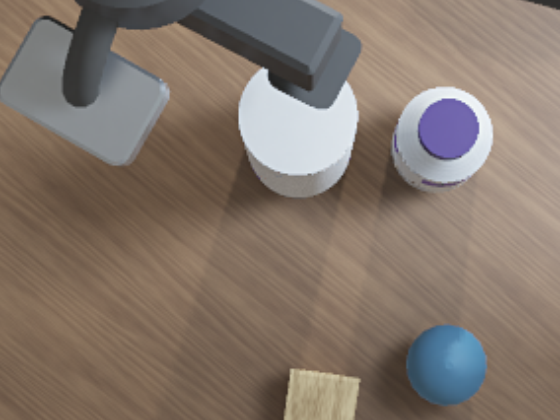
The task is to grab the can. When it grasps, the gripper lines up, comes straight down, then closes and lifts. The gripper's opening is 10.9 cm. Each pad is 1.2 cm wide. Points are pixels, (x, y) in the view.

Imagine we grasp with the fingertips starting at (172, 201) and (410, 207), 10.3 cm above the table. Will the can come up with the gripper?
No.
